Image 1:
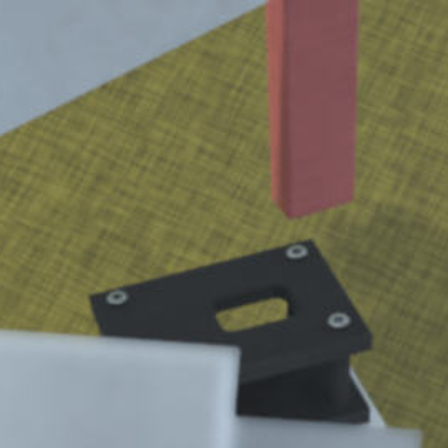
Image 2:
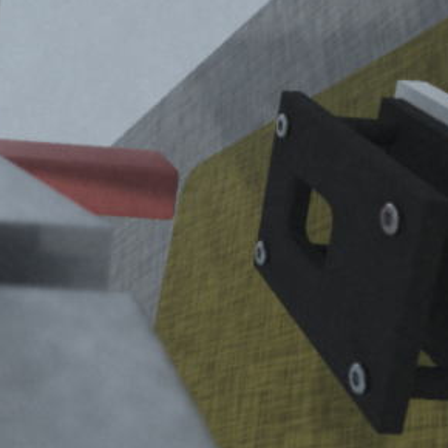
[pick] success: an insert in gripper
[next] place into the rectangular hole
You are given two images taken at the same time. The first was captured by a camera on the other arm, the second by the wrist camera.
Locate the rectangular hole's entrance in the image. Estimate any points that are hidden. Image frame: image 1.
[254, 305]

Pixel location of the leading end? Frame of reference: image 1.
[312, 199]

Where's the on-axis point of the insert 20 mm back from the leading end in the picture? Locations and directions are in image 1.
[312, 105]

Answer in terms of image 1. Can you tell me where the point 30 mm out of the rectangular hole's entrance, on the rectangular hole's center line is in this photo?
[247, 178]

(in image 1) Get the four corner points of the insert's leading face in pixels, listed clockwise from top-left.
[271, 197], [334, 178], [354, 201], [290, 220]

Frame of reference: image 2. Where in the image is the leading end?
[166, 184]

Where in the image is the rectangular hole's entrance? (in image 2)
[306, 223]

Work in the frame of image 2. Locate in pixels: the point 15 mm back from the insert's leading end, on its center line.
[89, 178]

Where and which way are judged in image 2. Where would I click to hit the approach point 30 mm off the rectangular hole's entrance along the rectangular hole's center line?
[141, 213]

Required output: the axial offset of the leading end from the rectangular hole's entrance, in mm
22.0 mm

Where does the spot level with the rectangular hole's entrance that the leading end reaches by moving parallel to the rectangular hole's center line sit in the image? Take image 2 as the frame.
[278, 191]

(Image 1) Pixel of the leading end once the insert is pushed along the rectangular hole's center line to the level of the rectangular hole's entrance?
[313, 291]

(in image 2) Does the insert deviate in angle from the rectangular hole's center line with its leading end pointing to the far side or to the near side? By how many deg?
0 degrees

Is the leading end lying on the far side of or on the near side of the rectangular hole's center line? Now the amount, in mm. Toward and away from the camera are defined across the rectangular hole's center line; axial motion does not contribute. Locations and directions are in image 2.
far side, 12.2 mm

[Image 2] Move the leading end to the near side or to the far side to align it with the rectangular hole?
near side

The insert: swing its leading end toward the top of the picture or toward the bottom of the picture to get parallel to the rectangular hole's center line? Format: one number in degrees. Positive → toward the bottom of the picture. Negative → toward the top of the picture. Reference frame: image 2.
-1

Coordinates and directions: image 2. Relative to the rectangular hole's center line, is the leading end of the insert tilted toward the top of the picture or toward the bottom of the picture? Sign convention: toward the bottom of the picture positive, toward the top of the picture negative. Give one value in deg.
1
